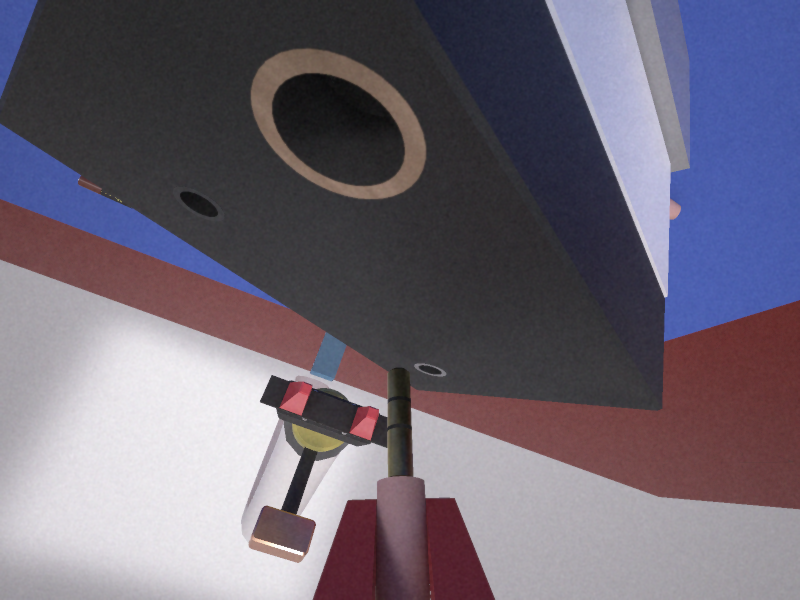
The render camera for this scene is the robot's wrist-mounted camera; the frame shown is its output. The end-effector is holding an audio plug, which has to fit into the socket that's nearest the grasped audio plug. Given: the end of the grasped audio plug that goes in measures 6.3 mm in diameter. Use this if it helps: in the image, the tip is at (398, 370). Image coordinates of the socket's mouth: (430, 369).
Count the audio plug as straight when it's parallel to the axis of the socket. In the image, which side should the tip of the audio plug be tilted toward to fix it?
Right

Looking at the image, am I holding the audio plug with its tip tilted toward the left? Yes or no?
Yes

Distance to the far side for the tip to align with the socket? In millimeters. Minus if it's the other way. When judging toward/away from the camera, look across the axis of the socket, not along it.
+3

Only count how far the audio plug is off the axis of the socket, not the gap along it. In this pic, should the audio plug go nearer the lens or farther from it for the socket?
Farther

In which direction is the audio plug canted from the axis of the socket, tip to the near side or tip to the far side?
far side

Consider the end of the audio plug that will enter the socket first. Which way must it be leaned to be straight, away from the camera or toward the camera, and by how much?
Toward the camera, 12°
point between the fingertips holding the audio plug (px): (401, 507)
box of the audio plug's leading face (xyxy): [390, 367, 406, 374]
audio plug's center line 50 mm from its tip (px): (402, 580)
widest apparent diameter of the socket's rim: 24 px
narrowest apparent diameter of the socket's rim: 7 px
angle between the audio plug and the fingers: 29°
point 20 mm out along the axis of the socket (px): (411, 438)
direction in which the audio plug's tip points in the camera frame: [-0.02, -0.81, 0.59]
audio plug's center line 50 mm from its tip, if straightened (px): (339, 568)
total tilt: 20°
